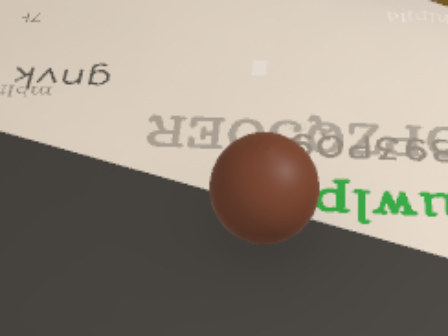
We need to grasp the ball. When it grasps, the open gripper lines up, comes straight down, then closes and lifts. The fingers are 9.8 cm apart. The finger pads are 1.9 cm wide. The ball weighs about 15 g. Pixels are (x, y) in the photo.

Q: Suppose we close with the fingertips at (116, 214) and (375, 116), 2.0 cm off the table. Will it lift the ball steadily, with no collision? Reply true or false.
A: true
